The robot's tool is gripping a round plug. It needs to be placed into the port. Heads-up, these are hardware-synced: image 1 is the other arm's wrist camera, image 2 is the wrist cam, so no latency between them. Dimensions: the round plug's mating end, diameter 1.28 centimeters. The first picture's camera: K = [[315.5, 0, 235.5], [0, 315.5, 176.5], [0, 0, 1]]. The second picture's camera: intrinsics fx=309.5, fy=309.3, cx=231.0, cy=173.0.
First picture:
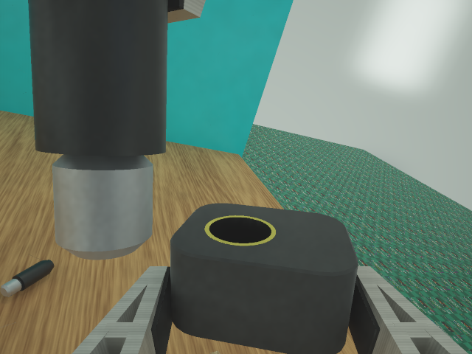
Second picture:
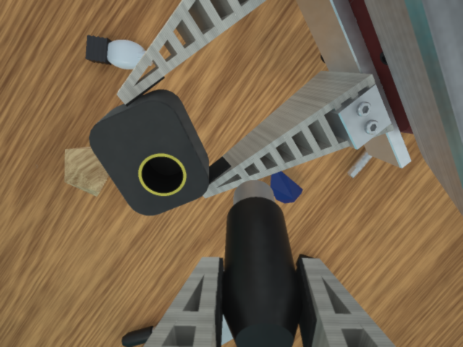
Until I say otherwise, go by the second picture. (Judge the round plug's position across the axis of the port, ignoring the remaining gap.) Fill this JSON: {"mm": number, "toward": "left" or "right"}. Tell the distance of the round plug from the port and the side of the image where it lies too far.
{"mm": 29, "toward": "right"}

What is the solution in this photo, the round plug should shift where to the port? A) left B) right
A

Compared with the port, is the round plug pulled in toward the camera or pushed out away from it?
Pushed out

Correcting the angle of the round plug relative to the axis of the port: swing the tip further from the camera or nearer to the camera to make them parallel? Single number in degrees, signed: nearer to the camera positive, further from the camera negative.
-3

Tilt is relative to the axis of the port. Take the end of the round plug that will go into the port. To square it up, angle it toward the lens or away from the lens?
Away from the lens

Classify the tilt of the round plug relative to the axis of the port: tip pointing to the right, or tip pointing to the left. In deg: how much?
right, 5°

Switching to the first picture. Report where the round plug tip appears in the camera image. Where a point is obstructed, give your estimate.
(106, 247)

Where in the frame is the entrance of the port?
(240, 229)

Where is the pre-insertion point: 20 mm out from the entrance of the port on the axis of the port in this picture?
(245, 137)

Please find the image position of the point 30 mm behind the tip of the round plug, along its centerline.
(103, 26)

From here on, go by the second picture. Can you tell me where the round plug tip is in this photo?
(253, 194)

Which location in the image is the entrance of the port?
(162, 175)

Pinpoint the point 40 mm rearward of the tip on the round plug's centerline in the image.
(261, 297)

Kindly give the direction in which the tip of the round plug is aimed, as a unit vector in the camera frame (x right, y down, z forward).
[0.02, -0.48, 0.88]

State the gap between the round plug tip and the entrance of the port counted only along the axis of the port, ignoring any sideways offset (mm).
6 mm

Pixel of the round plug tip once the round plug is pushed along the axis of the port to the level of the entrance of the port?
(250, 185)

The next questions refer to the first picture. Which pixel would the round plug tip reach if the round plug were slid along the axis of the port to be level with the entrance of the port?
(109, 284)
